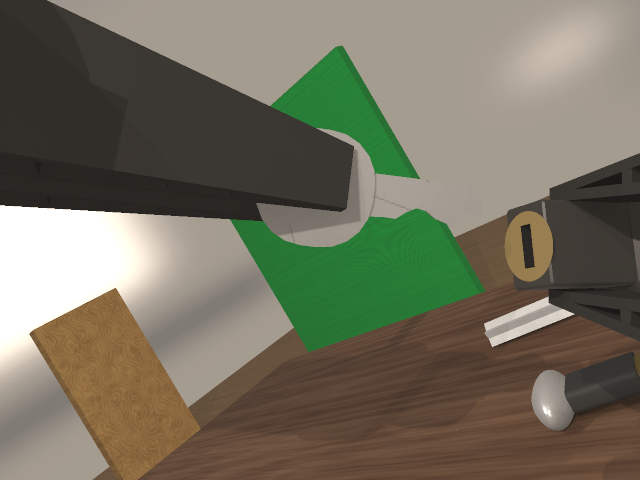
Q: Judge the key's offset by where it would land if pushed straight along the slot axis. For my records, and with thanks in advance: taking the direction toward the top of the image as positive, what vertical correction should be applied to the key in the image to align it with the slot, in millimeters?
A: -8 mm
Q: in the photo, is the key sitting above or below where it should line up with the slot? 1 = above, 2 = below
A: 1
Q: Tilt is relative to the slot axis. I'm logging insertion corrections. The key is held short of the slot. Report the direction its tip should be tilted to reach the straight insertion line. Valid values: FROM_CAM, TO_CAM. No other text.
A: FROM_CAM
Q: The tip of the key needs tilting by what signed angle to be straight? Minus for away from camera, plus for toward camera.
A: -22°
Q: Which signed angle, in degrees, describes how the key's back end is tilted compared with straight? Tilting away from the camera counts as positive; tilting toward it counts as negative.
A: +22°
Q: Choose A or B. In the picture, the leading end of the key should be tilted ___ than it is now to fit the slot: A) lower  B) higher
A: B
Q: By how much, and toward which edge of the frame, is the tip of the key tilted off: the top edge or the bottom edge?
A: 6° toward the bottom edge
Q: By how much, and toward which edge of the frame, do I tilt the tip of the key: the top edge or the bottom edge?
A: 6° toward the top edge
